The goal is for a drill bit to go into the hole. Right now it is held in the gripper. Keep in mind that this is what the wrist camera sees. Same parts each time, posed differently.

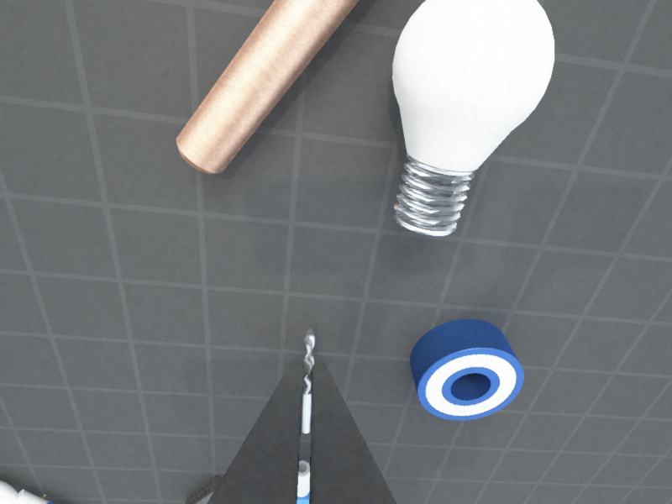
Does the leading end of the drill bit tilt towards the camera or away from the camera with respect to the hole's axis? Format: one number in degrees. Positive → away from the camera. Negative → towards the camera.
0
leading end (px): (305, 429)
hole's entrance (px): (302, 468)
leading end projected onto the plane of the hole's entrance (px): (304, 466)

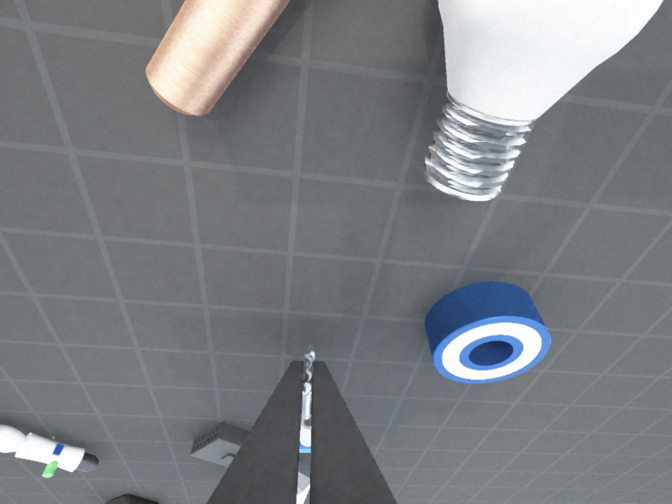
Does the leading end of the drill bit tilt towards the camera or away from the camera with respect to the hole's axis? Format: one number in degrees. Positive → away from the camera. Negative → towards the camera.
4
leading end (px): (305, 415)
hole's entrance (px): (308, 421)
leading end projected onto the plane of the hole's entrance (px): (305, 420)
